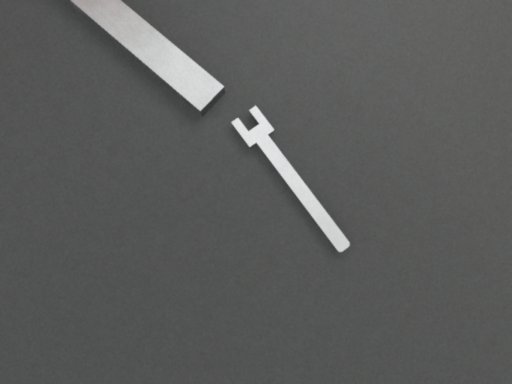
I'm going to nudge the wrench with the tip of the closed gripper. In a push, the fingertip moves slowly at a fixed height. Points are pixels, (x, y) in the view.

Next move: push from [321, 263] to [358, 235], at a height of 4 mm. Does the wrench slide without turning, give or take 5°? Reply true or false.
false
